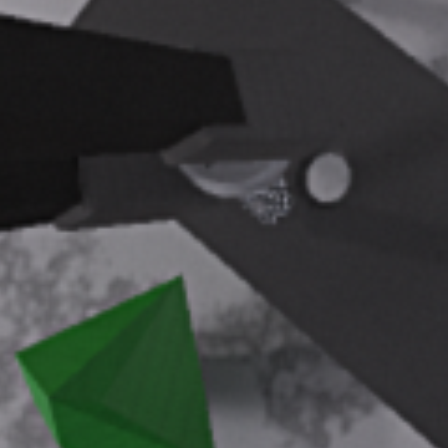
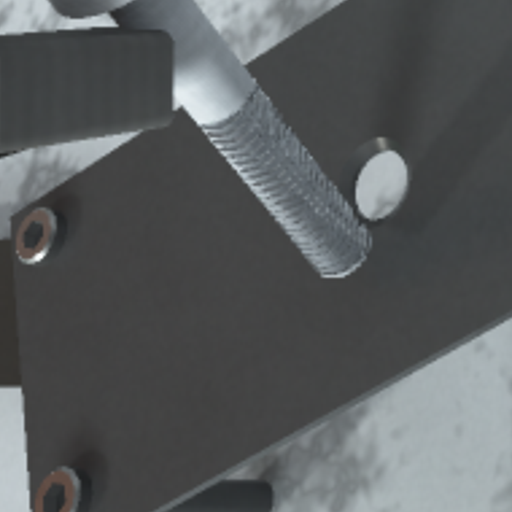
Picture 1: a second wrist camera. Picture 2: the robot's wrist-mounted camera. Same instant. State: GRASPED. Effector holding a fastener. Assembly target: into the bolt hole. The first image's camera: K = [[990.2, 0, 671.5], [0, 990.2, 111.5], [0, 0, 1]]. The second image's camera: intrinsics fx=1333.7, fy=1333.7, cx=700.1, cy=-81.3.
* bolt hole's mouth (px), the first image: x=324, y=177
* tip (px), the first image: x=270, y=202
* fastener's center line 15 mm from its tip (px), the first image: x=259, y=183
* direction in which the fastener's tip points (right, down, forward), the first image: [-0.28, 0.25, 0.93]
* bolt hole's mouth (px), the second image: x=373, y=182
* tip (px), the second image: x=344, y=253
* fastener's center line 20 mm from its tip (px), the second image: x=239, y=118
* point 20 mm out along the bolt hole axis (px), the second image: x=227, y=136
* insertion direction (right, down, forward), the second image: [0.44, 0.37, 0.82]
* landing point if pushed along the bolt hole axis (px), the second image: x=364, y=258
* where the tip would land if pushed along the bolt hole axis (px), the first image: x=281, y=203
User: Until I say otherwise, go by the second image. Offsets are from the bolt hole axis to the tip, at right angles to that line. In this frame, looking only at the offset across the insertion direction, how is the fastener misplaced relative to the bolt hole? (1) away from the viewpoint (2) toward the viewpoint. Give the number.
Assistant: 2
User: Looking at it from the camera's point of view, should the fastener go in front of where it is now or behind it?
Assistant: behind
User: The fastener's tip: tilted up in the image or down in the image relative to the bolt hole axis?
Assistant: down
